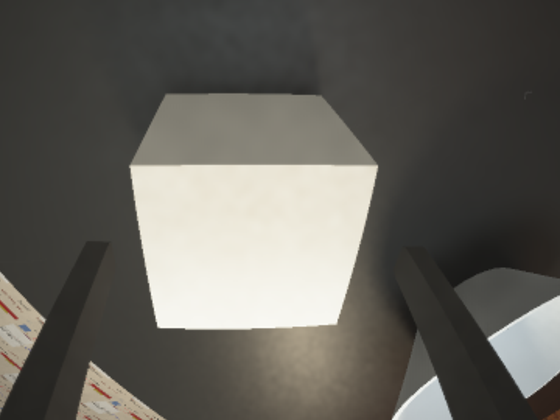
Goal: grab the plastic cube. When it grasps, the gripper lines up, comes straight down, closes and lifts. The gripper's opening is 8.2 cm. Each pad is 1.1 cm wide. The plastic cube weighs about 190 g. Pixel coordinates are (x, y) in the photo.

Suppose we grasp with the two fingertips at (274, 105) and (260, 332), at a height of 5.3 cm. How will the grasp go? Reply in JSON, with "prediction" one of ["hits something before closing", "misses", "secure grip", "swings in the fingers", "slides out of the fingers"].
{"prediction": "secure grip"}
